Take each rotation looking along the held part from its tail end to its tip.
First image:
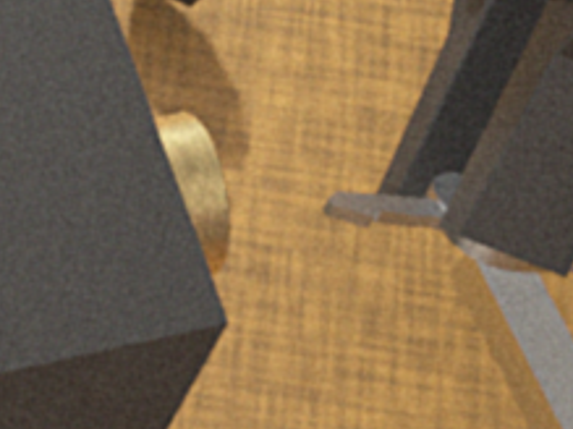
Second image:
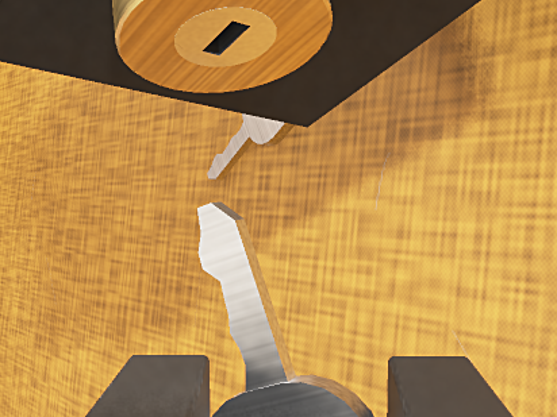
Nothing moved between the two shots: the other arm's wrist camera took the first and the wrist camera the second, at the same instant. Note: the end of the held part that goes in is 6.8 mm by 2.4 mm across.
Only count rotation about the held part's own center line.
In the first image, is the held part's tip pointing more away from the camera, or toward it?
toward

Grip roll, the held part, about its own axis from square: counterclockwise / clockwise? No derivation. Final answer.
counterclockwise
